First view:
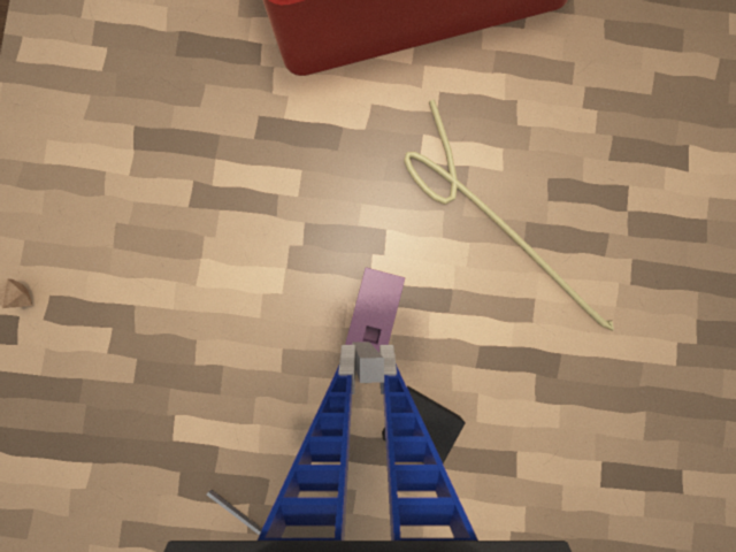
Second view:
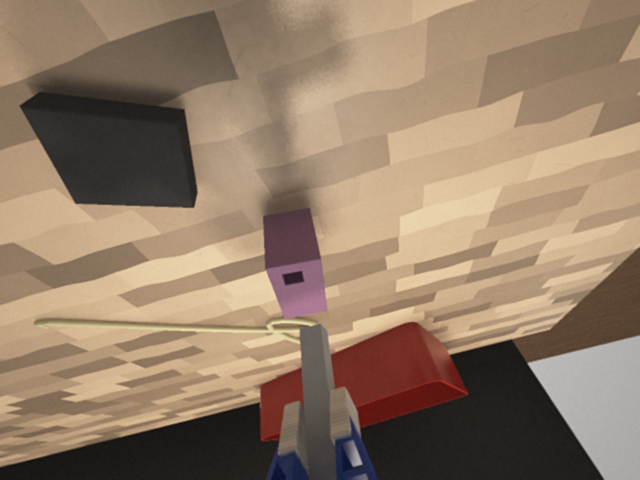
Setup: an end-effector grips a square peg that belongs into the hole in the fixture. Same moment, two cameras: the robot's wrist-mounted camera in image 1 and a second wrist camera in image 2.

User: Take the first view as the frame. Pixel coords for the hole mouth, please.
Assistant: (372, 335)
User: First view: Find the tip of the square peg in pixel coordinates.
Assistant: (361, 350)
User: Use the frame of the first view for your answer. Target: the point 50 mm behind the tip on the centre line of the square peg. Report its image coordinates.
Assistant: (371, 370)
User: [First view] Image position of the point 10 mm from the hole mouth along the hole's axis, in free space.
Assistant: (372, 337)
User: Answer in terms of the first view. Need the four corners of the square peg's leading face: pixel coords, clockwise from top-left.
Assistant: (352, 342), (369, 341), (369, 359), (352, 359)
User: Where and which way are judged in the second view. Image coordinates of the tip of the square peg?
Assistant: (313, 329)
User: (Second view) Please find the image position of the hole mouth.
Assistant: (293, 278)
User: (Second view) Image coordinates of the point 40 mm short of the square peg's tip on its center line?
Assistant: (325, 449)
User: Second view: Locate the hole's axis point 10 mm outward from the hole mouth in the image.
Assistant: (295, 295)
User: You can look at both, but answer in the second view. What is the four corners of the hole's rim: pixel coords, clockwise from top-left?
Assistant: (282, 274), (301, 271), (304, 282), (285, 285)
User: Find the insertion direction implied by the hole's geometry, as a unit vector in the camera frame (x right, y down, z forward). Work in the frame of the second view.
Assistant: [-0.17, -0.73, 0.67]
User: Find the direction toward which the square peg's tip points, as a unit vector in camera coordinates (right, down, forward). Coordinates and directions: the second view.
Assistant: [-0.11, -0.78, 0.62]
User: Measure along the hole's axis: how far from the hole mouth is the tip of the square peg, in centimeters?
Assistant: 3.1 cm
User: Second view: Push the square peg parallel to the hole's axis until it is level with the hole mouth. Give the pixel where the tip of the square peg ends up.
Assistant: (304, 270)
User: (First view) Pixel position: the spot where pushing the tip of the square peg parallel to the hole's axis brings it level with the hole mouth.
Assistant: (360, 341)
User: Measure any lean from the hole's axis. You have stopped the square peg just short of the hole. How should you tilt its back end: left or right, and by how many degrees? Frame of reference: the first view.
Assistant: Left, 4.5°
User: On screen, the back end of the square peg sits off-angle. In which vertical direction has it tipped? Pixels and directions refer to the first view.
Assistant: Up
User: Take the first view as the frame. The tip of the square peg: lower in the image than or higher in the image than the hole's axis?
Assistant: lower
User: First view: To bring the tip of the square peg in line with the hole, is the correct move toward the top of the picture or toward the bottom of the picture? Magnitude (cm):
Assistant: up, 0.4 cm
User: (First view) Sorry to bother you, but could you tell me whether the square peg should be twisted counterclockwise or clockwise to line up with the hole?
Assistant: Clockwise
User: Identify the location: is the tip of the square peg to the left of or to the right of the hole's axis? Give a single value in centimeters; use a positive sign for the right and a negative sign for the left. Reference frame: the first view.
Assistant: -0.7
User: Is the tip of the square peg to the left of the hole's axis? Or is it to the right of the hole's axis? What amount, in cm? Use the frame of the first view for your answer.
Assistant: left, 0.7 cm
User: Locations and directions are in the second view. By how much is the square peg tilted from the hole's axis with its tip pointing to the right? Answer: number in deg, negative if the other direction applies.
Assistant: 3.5
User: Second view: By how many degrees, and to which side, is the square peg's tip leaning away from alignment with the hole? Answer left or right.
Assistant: 3.5 degrees, right
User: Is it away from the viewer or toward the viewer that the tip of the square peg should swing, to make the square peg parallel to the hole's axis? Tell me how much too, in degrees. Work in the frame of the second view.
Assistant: away, 3.9°
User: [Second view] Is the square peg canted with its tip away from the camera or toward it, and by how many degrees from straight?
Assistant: Tip toward the camera, 3.9°
